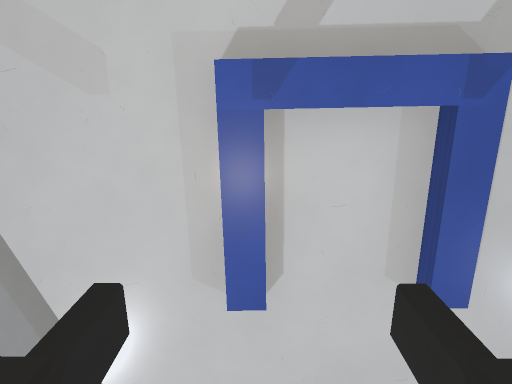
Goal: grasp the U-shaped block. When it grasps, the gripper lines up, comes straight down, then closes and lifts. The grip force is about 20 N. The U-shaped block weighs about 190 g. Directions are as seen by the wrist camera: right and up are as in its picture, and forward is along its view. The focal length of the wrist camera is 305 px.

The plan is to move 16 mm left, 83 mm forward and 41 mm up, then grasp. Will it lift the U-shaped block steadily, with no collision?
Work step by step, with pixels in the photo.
Open fingertips: [157, 196] and [309, 196]
Their height above the table: 8 mm
Way in: clear.
The fingers overlap it by 10 mm from their tips.
Width at the pads: 26 mm
Once gripped, the pads press on it head-on.
Weight: about 190 g
Center of mass: [351, 167], 72 mm horizontally from the middle of where it's gripped
The pads can hold that.
Answer: Yes.
